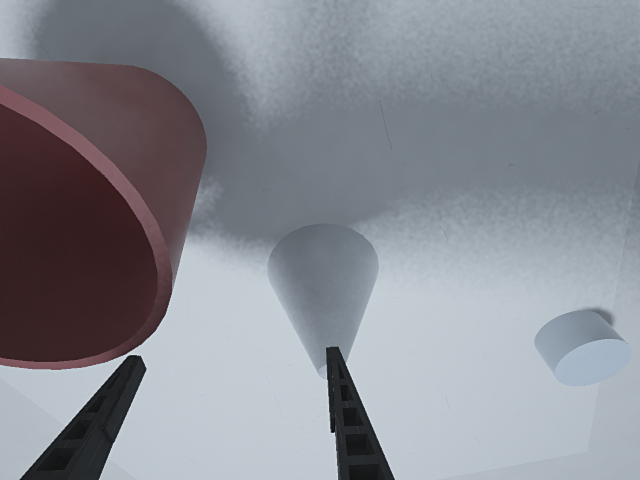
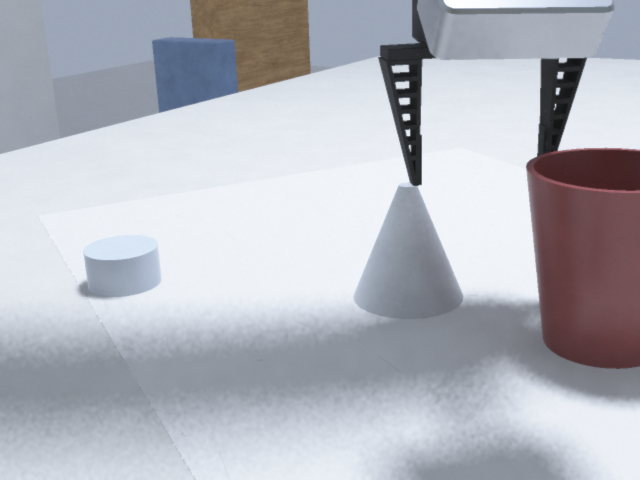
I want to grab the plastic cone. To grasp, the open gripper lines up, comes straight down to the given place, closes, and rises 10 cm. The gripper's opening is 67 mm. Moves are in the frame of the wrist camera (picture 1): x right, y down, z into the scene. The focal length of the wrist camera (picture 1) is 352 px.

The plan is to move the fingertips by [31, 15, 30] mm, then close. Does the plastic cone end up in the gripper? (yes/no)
no

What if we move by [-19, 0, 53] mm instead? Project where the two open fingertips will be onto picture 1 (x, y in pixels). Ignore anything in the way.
[157, 326] and [287, 321]

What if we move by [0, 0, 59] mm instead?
[199, 323] and [324, 318]

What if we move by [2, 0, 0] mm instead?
[148, 362] and [330, 354]

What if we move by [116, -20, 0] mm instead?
[458, 307] and [637, 300]

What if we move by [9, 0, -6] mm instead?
[162, 367] and [352, 359]

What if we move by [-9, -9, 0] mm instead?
[118, 338] and [300, 330]

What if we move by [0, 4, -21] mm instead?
[110, 398] and [327, 388]

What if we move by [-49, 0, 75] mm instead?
[124, 317] and [240, 312]
